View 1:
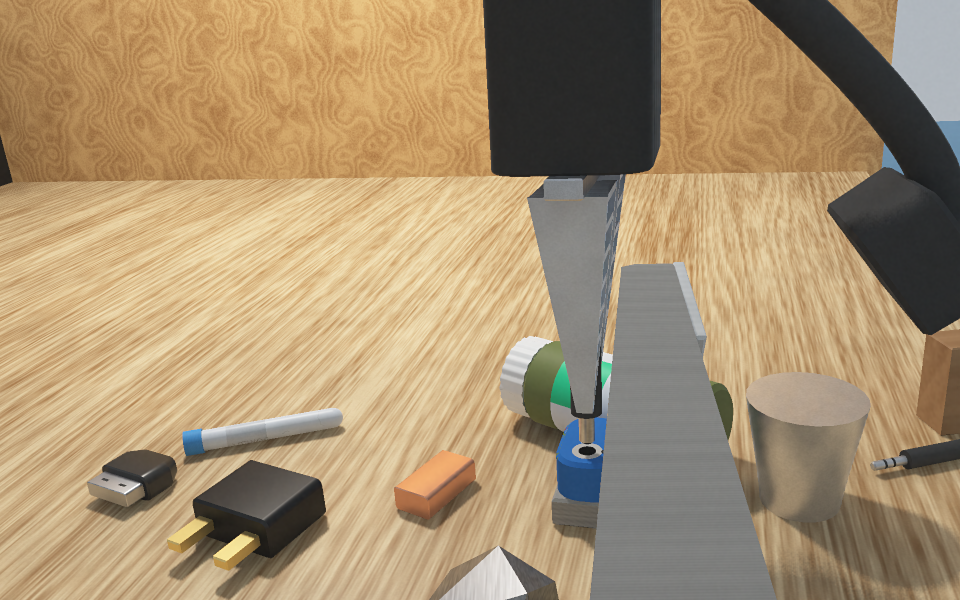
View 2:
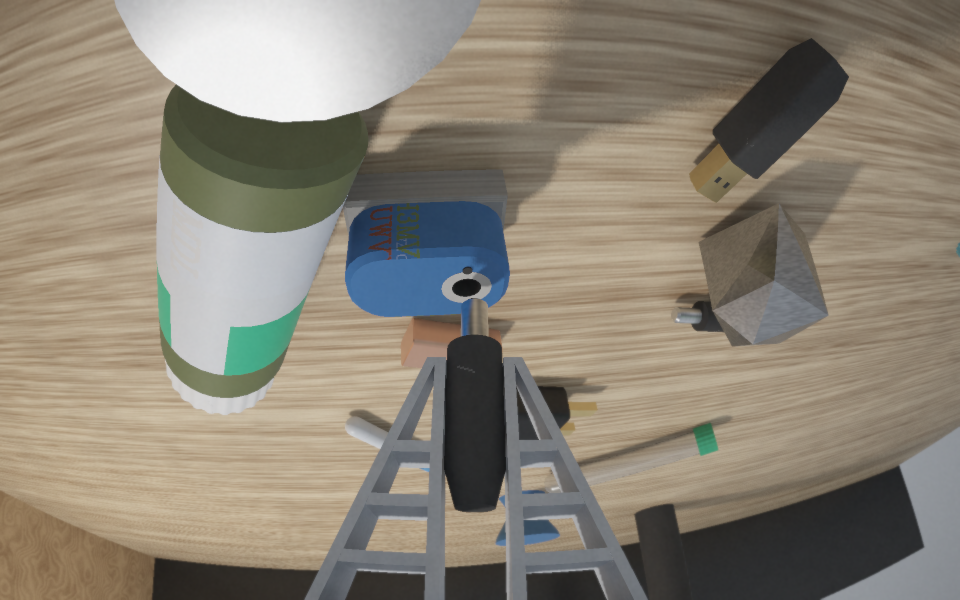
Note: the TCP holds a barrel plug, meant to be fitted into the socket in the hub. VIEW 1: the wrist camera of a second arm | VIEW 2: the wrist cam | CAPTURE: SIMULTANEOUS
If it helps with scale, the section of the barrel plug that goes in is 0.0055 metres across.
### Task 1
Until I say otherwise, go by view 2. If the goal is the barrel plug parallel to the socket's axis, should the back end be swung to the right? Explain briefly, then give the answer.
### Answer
Leading end at (474, 303)
30 mm back along its center line: (474, 441)
If it were straight, that would be at (489, 440)
The difference has a component of 14.8 px to the left
At about 5.7 px/mm, that's 14.8 / 5.7 = 2.6 mm
Its back end leans asin(2.6 / 30) = 5° that way, so its leading end points to the right
Answer: Yes

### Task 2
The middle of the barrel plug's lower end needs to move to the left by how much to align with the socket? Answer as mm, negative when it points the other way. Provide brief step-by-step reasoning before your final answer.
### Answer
Leading end at (474, 303), socket at (466, 287)
Gap along the axis ≈ 4.4 mm
Pushed straight in, it lands at (472, 286)
Its miss has a component of 6.2 px to the right
Scale that way ≈ 4.73 px/mm
Offset = 6.2 / 4.73 = 1.3 mm
Answer: 1.3

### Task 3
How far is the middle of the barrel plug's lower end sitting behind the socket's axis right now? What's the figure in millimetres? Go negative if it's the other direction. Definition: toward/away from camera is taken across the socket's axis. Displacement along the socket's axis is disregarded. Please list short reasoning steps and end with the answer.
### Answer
View 2: leading end at (474, 303), socket at (466, 287)
View 1: leading end at (587, 441), socket at (587, 450)
Let g be the gap along the axis, d the offset away from view 2's camera, and s the offset to the right in view 2
s ≈ 1.3 mm
In view 2 it looks 3.3 mm out along the axis: 0.79 g + 0.61 d = 3.3
In view 1 it looks 0.0 mm across the axis (right is positive): -1.0 d - 0.07 s = 0.0
Solving: g = 4.2 mm, d = -0.1 mm
Answer: -0.1
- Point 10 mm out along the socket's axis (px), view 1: (586, 425)
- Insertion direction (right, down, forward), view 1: [0.07, 0.93, 0.35]
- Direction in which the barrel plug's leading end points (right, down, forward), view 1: [0.05, 0.96, 0.27]
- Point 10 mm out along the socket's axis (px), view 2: (470, 327)
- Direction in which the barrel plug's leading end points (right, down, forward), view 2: [-0.01, -0.81, 0.59]
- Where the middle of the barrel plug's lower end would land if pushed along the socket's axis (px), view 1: (587, 452)
